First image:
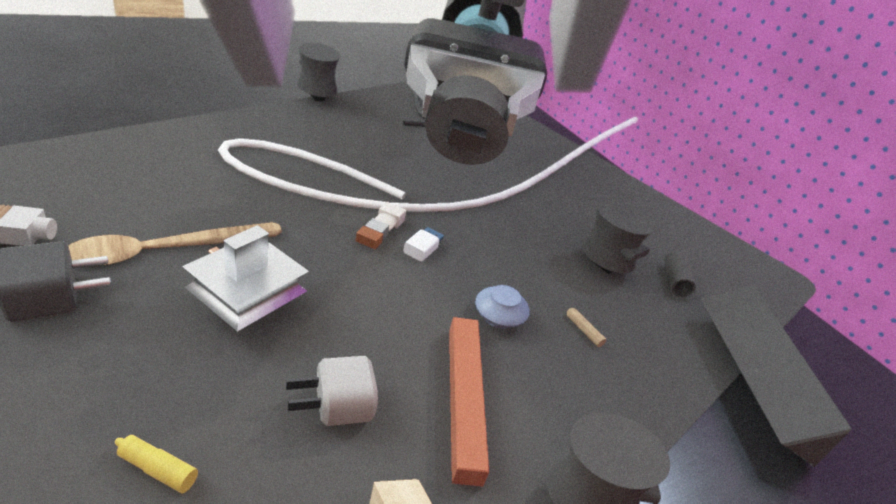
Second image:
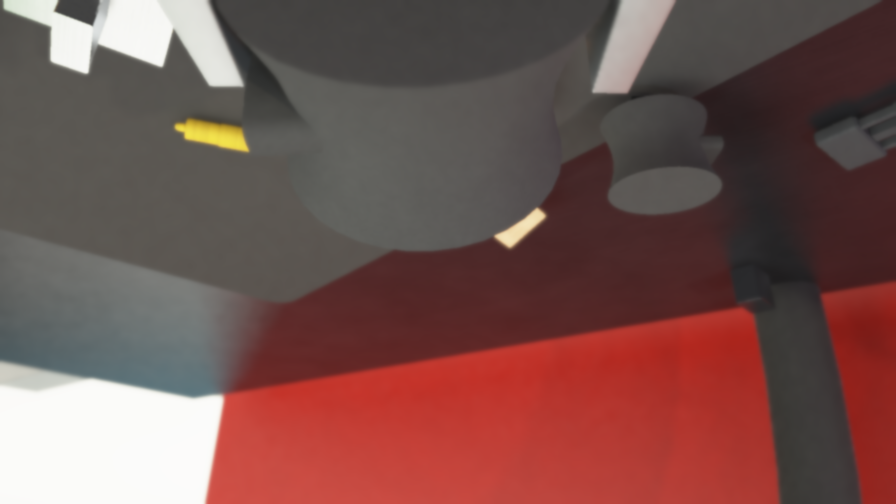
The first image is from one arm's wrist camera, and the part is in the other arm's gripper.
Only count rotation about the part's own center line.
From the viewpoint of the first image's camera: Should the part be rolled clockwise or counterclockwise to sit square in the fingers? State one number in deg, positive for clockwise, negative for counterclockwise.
-6
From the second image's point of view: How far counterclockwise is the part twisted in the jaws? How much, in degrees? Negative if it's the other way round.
+6
